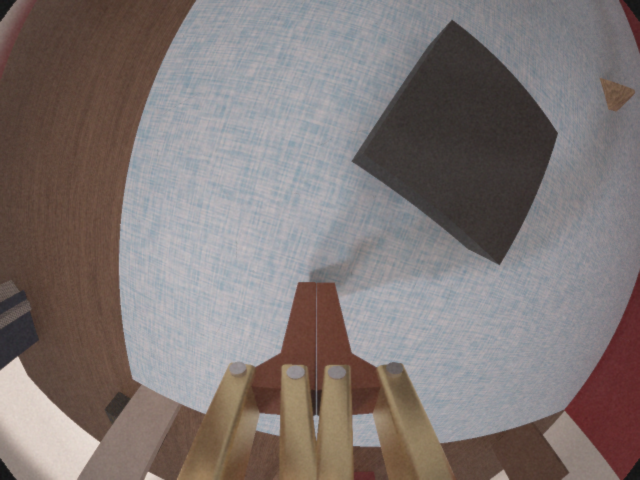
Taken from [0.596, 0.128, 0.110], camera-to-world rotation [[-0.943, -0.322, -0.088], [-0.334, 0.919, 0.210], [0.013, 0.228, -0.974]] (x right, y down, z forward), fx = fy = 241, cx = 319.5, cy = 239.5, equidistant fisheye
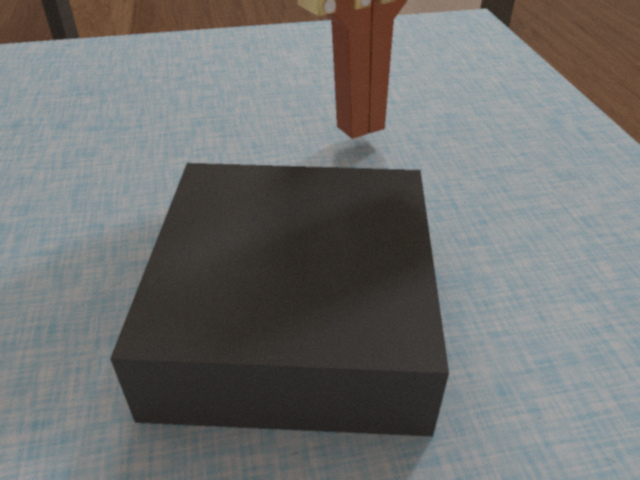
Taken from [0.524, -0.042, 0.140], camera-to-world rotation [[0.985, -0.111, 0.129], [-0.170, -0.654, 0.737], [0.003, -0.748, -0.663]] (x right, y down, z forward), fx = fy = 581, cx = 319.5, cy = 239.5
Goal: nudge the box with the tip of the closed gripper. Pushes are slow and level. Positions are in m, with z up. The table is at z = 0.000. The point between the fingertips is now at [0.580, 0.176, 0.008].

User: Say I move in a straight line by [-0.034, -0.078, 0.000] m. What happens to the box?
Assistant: It slides along with almost no turn.

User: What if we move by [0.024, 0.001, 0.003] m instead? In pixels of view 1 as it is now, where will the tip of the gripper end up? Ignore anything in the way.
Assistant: [264, 282]

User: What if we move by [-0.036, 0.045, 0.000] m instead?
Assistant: [349, 375]

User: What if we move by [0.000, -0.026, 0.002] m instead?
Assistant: [335, 245]
